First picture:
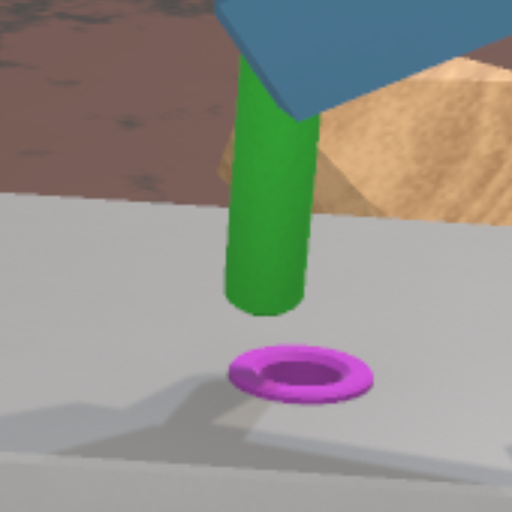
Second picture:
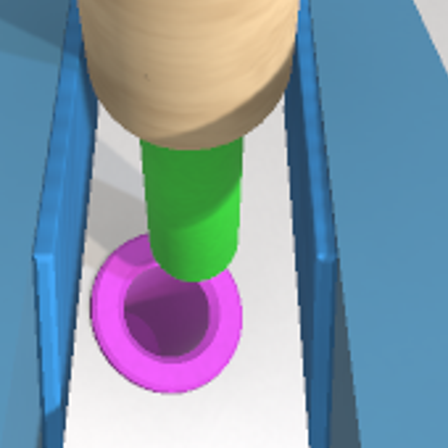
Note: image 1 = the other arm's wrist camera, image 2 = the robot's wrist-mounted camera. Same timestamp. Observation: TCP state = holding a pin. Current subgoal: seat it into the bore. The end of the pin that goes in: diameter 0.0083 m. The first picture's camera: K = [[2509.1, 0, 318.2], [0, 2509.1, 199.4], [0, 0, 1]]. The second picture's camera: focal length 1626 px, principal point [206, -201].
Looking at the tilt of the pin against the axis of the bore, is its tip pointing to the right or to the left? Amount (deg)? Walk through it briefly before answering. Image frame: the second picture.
Tip at [194, 240]
30 mm back along its center line: [191, 119]
If it were straight, that would be at [311, 126]
The difference has a component of 114.6 px to the left
At about 12.22 px/mm, that's 114.6 / 12.22 = 9.4 mm
Its rear end leans asin(9.4 / 30) = 18° that way, so its tip points to the right
=> Right, 18°
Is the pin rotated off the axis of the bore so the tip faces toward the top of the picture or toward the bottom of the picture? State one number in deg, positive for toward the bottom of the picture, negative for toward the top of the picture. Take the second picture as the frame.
0
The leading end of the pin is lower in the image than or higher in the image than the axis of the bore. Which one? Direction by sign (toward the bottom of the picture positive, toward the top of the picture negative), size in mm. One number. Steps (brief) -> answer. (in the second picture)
Tip at [194, 240], bore at [169, 308]
Gap along the axis ≈ 7.7 mm
Pushed straight in, it lands at [169, 263]
Its miss has a component of 45.3 px toward the top of the picture
Scale that way ≈ 10.46 px/mm
Offset = 45.3 / 10.46 = 4.3 mm
=> -4.3
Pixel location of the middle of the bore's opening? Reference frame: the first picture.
[301, 368]
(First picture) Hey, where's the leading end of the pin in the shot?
[263, 297]
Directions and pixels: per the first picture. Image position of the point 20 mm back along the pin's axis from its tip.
[276, 134]
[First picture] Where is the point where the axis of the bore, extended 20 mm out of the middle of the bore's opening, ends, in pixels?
[312, 183]
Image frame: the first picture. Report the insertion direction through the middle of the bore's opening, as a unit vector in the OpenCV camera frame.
[-0.06, 0.96, 0.28]
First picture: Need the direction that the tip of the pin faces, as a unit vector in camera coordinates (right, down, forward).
[-0.08, 0.82, 0.57]
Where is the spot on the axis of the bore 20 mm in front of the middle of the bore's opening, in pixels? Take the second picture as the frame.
[238, 247]
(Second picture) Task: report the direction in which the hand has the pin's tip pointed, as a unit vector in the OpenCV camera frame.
[0.00, 0.54, 0.84]
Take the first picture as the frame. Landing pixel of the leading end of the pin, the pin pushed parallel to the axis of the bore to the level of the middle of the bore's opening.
[259, 367]
